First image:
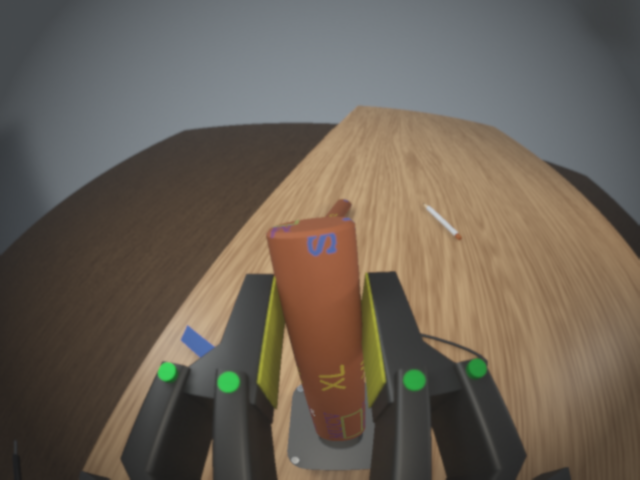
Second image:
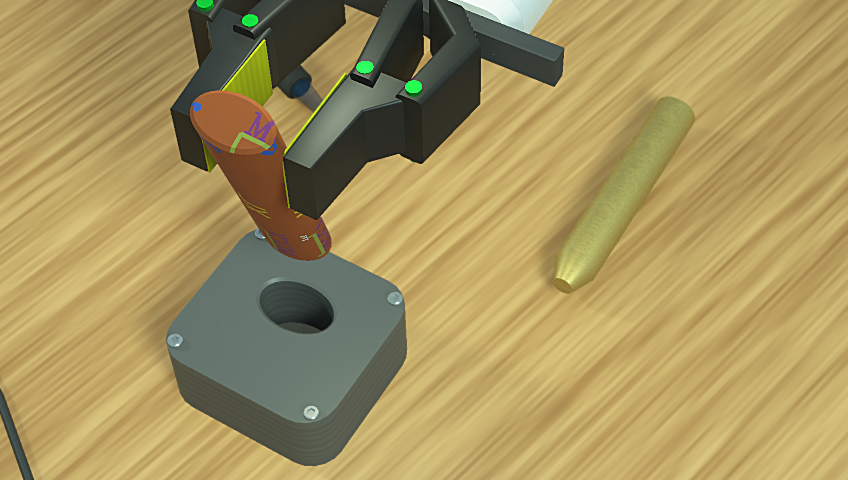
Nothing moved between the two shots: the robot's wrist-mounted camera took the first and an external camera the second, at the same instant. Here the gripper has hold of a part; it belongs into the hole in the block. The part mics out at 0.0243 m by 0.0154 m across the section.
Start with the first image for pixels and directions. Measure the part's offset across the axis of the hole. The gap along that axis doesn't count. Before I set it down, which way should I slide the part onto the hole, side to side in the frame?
Right
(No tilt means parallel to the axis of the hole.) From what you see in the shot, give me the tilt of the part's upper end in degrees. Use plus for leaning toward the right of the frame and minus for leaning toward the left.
-6°
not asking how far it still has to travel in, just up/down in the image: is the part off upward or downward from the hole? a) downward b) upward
a
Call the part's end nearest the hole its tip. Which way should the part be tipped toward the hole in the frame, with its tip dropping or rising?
rising
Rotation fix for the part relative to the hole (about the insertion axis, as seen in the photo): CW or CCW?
CW
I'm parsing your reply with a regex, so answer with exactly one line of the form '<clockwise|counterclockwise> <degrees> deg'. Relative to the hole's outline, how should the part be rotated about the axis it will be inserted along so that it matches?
clockwise 2 deg
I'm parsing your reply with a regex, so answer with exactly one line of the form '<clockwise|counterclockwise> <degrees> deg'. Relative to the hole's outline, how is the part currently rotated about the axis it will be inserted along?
counterclockwise 2 deg
